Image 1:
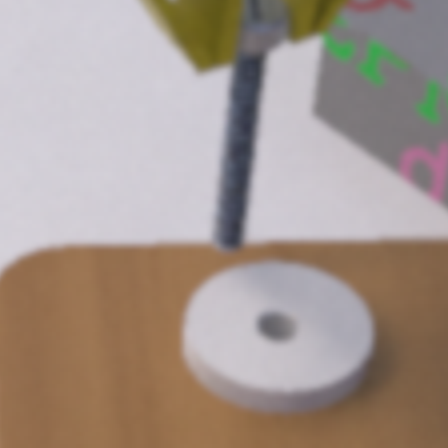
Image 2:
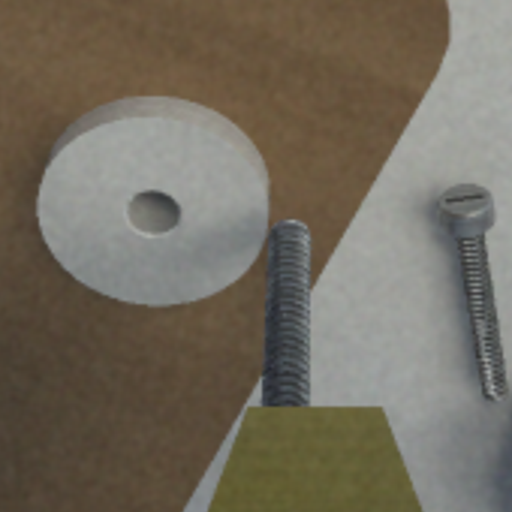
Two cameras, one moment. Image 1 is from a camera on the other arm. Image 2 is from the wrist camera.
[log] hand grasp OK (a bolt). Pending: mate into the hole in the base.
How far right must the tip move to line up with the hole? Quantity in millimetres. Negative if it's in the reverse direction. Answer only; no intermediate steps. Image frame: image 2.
-10
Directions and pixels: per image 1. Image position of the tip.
(228, 242)
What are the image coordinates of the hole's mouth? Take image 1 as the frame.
(279, 325)
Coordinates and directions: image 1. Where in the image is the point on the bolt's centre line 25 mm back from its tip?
(254, 21)
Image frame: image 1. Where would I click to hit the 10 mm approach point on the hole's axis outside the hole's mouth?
(290, 241)
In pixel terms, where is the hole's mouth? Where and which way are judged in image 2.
(153, 214)
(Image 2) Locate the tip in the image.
(289, 234)
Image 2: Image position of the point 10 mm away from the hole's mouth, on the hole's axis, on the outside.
(137, 308)
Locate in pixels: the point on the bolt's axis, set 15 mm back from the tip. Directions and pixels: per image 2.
(285, 388)
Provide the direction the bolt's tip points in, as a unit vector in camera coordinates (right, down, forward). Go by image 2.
[0.00, -0.44, 0.90]
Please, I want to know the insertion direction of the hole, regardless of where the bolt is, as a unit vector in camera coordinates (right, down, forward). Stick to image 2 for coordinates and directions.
[0.00, -0.44, 0.90]
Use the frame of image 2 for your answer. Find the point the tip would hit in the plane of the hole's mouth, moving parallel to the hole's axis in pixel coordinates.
(290, 217)
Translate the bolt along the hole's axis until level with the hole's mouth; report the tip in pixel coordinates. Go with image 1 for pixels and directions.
(226, 257)
